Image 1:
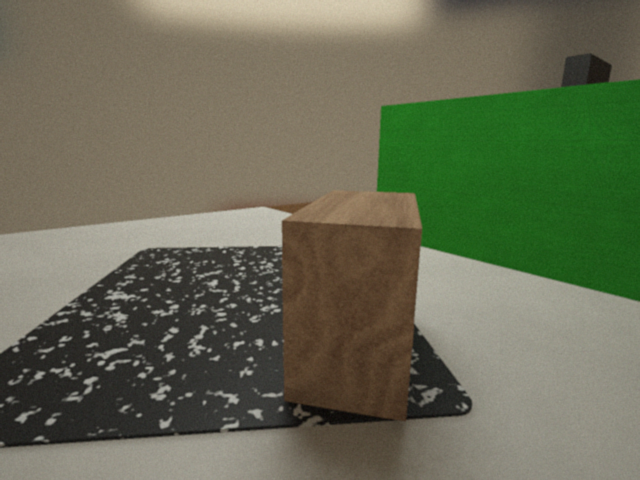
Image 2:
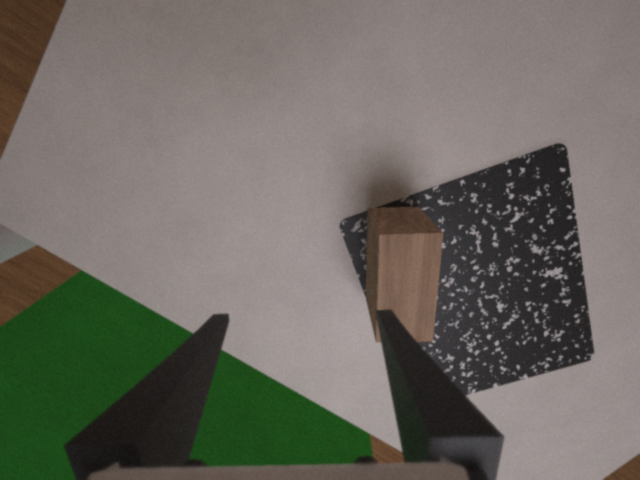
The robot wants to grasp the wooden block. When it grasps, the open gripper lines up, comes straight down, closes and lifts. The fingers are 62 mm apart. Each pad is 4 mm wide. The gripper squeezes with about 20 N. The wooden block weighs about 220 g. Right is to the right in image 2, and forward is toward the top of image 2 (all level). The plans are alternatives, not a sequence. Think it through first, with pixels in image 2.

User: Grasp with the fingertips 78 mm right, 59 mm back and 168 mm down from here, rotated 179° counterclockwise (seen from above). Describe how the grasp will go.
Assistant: Open fingertips: (363, 271) and (432, 270)
Their height above the table: 38 mm
Way in: clear.
The fingers overlap it by 38 mm from their tips.
Width at the pads: 48 mm
Once gripped, the pads press on it head-on.
Weight: about 220 g
Center of mass: (398, 271), 2 mm horizontally from the middle of where it's gripped
The pads can hold that.
Answer: It's held firmly, and lifts cleanly.

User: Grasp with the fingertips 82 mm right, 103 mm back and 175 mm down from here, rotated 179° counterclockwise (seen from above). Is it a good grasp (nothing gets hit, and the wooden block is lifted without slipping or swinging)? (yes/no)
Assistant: Open fingertips: (365, 309) and (429, 308)
Their height above the table: 32 mm
Way in: clear.
The fingers overlap it by 44 mm from their tips.
Width at the pads: 48 mm
Once gripped, the pads press on it head-on.
Weight: about 220 g
Center of mass: (398, 271), 44 mm horizontally from the middle of where it's gripped
The pads can hold that.
Answer: yes
